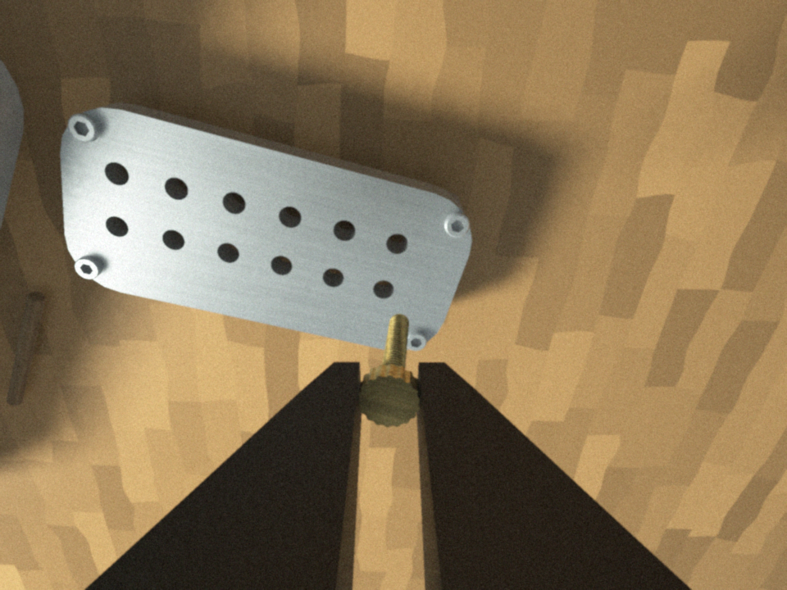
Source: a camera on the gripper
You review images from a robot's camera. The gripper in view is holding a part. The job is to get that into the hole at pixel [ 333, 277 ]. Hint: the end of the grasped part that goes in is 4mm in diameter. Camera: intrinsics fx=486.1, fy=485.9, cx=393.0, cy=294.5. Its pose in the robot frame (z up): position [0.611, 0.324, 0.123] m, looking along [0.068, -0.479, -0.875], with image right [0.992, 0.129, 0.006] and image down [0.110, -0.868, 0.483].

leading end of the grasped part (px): (399, 322)
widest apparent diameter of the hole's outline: 21 px
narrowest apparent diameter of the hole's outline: 19 px
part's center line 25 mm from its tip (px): (389, 398)
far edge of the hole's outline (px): (332, 287)
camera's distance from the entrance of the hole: 12.0 cm
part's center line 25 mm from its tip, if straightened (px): (402, 408)
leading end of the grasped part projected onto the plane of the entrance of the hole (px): (397, 268)
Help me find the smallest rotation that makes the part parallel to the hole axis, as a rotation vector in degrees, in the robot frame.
[4, 5, 0]
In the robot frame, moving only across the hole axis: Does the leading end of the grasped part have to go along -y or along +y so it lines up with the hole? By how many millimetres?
-y, 4.4 mm
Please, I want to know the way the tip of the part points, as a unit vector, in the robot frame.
[0.09, -0.07, -0.99]
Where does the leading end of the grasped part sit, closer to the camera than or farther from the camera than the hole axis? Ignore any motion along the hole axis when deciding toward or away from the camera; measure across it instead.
closer
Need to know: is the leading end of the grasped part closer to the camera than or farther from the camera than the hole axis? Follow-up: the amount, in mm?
closer, 4.2 mm
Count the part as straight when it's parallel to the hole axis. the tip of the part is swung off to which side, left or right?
right
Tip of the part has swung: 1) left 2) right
2
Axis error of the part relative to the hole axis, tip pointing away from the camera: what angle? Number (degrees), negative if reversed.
4
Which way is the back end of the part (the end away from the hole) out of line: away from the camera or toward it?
Toward it
